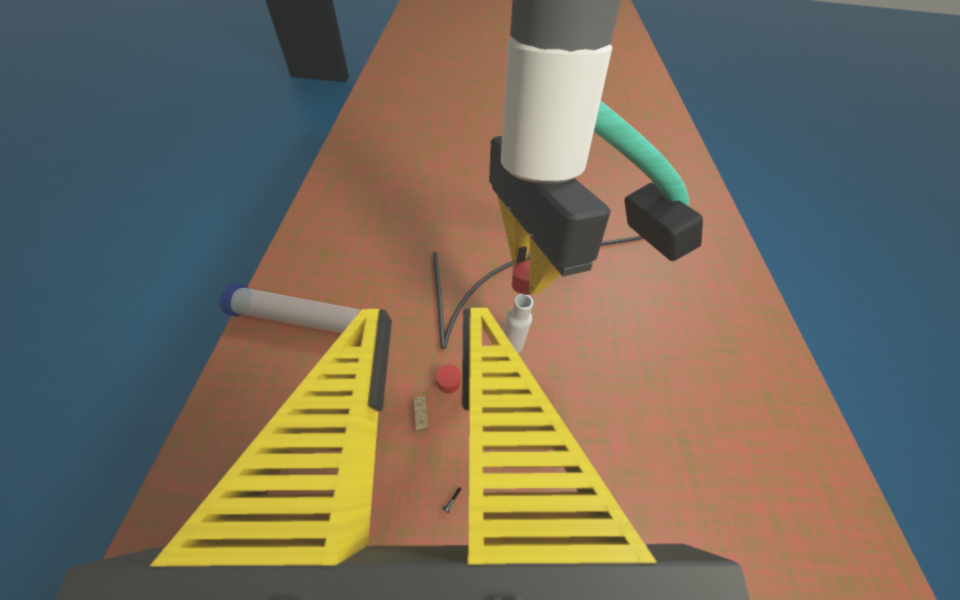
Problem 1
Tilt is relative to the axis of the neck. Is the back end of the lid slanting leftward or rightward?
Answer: It slants leftward.

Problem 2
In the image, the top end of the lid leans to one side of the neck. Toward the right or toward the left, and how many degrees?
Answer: Toward the left, 6°

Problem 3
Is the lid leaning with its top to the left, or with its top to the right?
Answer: Top to the left

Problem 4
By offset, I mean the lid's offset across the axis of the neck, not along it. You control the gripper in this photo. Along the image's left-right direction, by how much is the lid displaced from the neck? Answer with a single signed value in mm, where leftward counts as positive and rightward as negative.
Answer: +2 mm

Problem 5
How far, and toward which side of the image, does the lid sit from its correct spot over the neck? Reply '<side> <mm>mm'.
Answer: left 2mm

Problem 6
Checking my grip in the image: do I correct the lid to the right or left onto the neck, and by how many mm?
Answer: Right, 2 mm

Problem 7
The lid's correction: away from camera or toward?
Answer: Toward the camera.

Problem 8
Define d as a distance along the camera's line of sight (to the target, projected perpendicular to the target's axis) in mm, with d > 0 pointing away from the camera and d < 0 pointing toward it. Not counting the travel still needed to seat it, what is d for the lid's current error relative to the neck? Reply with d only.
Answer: 4

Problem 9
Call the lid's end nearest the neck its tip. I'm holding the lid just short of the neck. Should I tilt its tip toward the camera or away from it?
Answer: Away from the camera.

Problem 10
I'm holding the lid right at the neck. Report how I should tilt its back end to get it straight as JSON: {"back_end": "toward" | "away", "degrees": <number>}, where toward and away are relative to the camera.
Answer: {"back_end": "toward", "degrees": 9}
